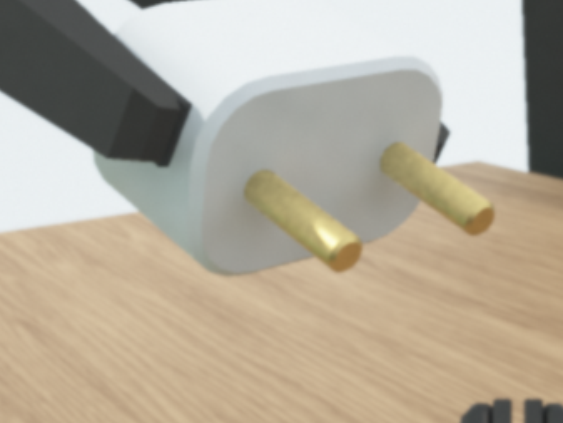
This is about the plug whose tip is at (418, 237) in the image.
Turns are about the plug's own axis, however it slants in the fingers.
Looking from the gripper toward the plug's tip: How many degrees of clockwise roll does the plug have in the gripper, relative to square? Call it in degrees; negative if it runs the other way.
16
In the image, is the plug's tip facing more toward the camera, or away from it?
Toward
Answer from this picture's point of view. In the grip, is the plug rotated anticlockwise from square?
Yes
